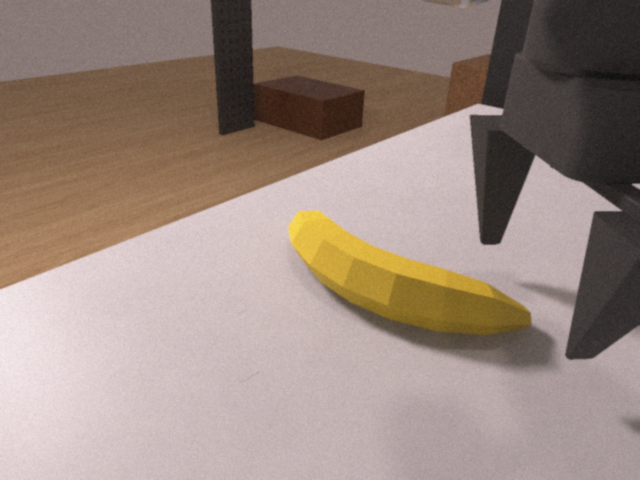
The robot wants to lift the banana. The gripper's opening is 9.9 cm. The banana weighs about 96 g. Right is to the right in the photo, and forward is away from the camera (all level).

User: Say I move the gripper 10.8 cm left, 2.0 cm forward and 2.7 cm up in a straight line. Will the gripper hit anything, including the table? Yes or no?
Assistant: No
